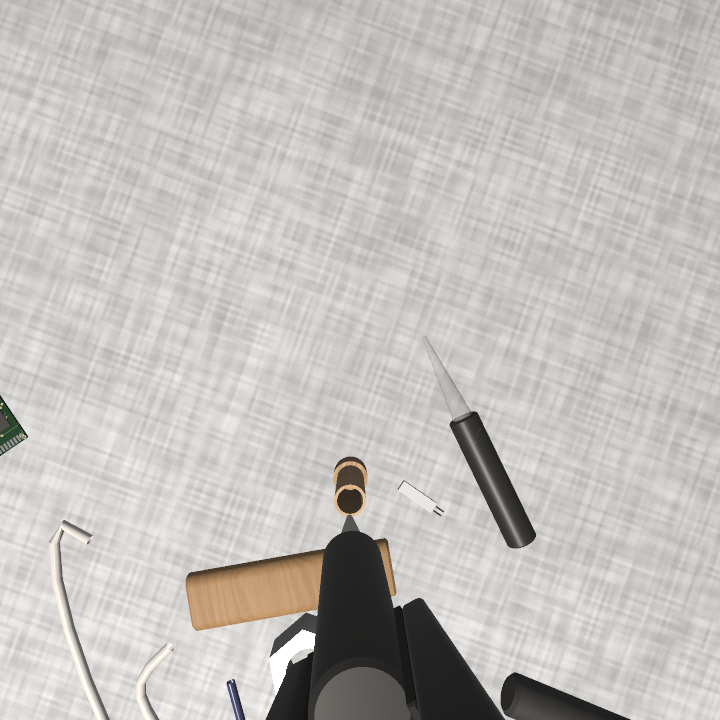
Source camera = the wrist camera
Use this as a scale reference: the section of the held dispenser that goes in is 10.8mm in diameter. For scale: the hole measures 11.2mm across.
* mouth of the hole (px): [350, 500]
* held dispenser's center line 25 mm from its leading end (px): [350, 536]
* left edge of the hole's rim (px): [337, 500]
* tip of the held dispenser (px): [349, 517]

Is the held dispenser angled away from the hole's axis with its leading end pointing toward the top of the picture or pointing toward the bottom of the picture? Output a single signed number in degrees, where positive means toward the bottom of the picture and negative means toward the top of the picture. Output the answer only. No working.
1

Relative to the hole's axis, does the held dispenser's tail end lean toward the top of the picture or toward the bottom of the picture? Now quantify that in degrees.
1 degree up

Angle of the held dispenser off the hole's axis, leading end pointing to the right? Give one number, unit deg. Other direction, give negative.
-1

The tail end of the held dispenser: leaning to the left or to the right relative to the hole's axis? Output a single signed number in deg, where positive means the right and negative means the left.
1
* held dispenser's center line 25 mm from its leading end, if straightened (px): [349, 538]
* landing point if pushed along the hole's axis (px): [349, 493]
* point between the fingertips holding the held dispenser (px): [359, 640]
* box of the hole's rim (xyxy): [337, 487, 363, 513]
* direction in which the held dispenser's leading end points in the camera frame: [-0.03, 0.03, 1.00]
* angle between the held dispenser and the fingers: 3 degrees

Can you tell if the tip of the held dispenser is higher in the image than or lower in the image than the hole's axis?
higher
